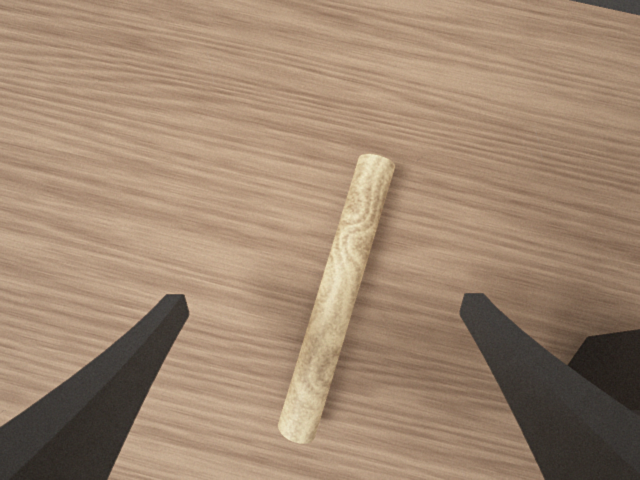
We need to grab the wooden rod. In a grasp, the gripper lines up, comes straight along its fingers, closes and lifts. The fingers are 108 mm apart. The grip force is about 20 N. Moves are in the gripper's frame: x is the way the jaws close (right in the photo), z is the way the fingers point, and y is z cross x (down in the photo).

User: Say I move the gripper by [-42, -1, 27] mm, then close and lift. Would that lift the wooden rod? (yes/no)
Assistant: no
